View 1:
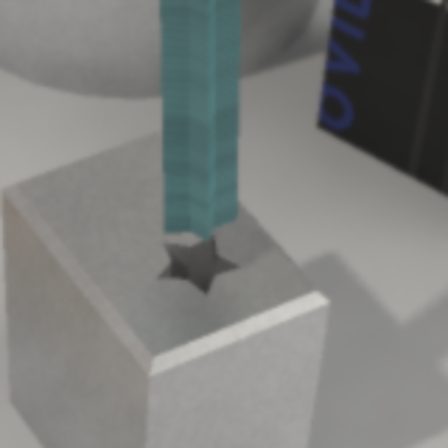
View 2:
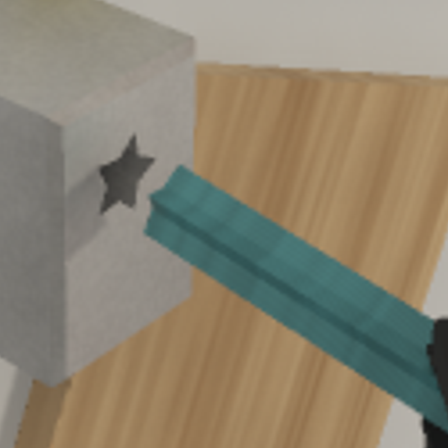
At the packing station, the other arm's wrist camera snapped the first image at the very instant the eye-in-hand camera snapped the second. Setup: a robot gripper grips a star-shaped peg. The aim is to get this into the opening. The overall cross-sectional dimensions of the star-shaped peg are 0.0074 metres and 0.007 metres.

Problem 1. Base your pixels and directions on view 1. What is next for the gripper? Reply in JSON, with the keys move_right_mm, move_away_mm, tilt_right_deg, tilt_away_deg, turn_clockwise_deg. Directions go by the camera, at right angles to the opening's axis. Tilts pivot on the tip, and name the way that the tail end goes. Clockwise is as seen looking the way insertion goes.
{"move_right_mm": 0.2, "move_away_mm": -0.2, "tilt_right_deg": 4, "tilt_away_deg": -6, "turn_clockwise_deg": 2}
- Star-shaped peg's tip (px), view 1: (197, 222)
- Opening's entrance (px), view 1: (196, 263)
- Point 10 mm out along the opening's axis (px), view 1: (202, 184)
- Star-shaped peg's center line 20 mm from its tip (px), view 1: (197, 33)
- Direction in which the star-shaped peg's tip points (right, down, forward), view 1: [0.05, 0.65, 0.75]
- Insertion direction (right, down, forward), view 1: [-0.01, 0.56, 0.83]
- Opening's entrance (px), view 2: (124, 176)
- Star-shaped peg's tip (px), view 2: (165, 199)
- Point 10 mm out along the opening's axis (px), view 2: (206, 215)
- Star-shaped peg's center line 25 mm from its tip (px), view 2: (384, 337)
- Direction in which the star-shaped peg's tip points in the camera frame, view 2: [-0.68, -0.42, 0.60]
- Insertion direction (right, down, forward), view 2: [-0.69, -0.30, 0.66]
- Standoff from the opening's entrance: 5 mm
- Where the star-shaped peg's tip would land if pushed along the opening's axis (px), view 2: (124, 179)
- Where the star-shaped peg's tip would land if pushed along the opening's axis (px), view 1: (194, 261)
